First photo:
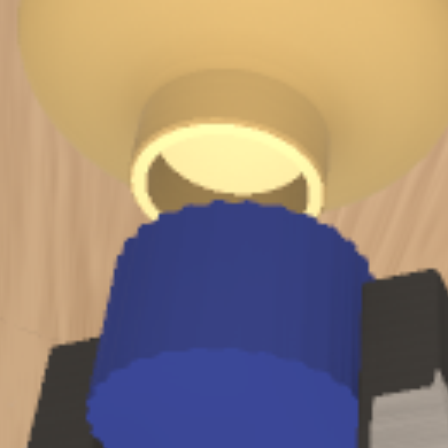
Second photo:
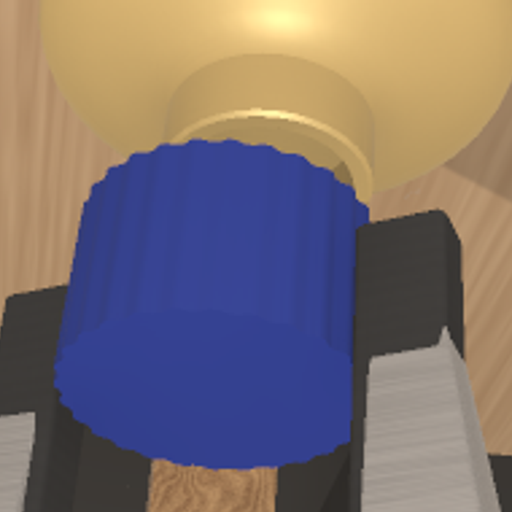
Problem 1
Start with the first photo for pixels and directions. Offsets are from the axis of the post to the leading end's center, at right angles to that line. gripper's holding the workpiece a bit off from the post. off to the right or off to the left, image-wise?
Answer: to the right
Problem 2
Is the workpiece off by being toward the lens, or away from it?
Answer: Away from the lens, 5 mm.
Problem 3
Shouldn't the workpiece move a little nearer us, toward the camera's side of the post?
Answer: Yes
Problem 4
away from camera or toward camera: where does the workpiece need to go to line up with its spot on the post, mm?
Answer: toward camera, 5 mm
